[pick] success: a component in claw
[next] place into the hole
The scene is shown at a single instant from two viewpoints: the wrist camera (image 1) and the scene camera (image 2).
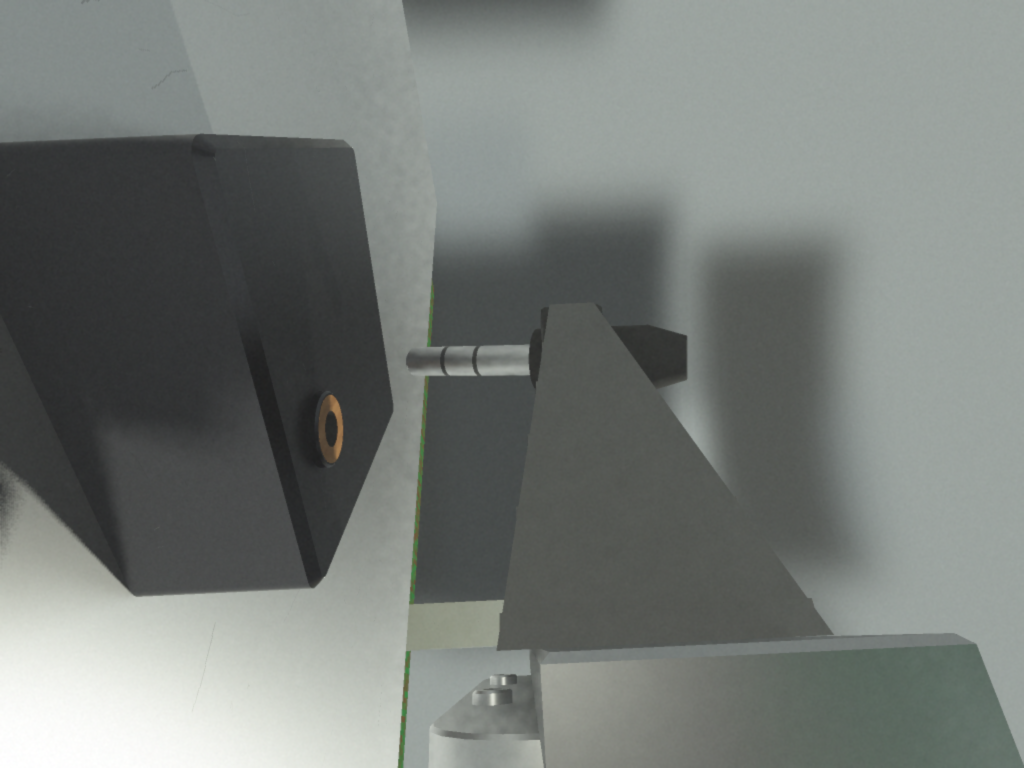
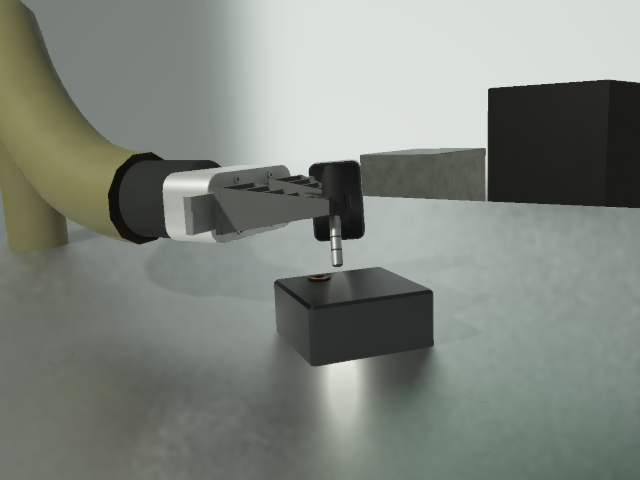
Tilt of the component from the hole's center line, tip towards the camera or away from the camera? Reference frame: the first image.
away

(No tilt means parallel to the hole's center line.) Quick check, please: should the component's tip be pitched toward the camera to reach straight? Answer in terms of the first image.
Yes

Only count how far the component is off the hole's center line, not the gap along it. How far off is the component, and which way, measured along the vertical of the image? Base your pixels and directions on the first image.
13 mm toward the top

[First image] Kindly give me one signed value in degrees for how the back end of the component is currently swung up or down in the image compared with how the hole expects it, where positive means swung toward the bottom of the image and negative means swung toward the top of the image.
+3°

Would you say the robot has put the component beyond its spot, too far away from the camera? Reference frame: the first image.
Yes

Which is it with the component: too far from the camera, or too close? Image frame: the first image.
Too far from the camera, 22 mm.
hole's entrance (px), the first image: [331, 428]
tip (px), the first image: [411, 361]
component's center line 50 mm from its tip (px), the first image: [637, 358]
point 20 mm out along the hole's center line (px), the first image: [440, 423]
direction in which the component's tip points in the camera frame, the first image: [-0.94, 0.00, 0.34]
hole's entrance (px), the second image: [319, 276]
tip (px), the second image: [337, 266]
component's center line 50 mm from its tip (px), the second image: [332, 181]
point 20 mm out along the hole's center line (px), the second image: [317, 244]
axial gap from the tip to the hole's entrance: 11 mm
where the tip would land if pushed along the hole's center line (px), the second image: [338, 285]
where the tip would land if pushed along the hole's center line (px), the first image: [362, 363]

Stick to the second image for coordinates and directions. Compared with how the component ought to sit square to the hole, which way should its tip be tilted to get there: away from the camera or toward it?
Away from the camera
